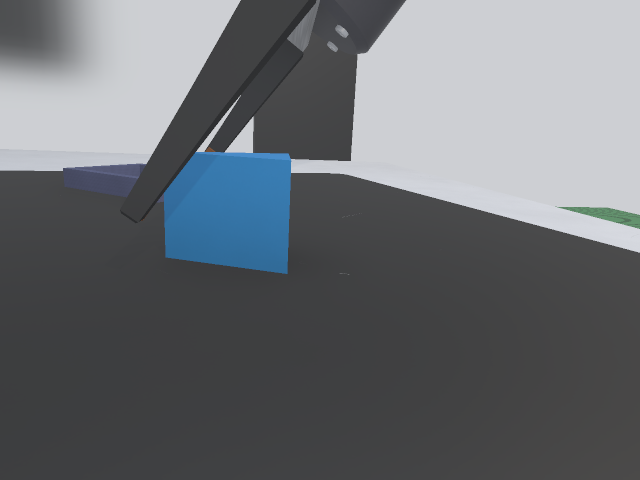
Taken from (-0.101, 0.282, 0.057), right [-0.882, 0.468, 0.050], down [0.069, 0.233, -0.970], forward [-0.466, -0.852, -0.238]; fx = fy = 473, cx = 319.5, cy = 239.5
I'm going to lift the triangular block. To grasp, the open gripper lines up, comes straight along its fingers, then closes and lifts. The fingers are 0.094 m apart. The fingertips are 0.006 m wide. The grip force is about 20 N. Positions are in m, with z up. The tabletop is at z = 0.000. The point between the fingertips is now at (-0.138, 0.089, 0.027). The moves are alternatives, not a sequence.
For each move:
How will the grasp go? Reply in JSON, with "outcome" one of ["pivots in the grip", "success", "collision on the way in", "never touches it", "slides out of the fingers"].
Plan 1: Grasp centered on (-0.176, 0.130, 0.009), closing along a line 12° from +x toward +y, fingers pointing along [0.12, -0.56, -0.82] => {"outcome": "never touches it"}
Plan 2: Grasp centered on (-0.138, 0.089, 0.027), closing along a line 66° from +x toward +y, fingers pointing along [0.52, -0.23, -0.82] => {"outcome": "success"}
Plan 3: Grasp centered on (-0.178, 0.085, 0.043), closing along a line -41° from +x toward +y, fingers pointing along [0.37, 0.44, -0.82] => {"outcome": "slides out of the fingers"}
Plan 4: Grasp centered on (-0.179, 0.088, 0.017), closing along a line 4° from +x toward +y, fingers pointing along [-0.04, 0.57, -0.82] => {"outcome": "success"}
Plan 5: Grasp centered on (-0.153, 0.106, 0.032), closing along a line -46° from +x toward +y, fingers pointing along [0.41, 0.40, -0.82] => {"outcome": "success"}
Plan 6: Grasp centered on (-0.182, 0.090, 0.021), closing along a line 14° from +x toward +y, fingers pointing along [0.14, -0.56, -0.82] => {"outcome": "success"}
